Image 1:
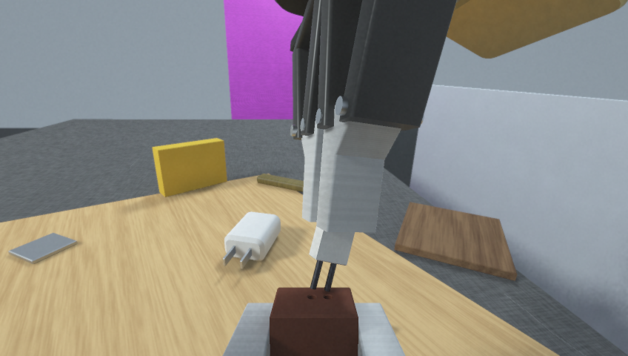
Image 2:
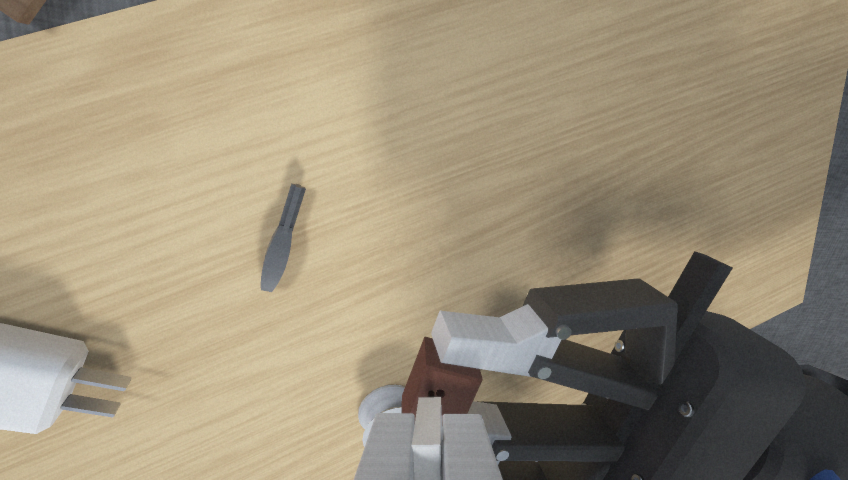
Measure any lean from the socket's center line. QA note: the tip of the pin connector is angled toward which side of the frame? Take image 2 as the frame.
Right

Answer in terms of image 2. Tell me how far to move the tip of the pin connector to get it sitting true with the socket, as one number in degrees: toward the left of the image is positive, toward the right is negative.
3°

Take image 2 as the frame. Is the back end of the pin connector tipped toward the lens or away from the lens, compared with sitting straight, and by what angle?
Toward the lens, 18°

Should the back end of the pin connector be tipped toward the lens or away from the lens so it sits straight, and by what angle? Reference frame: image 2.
Away from the lens, 18°

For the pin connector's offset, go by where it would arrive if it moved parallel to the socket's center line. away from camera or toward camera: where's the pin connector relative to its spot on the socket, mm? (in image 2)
toward camera, 0.8 mm

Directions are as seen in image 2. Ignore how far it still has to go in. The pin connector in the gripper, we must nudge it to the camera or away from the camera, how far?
Away from the camera, 0.8 mm.

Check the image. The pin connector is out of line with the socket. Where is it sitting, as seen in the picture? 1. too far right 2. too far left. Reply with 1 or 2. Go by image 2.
2

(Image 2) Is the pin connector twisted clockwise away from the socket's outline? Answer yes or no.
No

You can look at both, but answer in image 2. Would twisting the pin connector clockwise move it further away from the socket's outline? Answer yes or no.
No
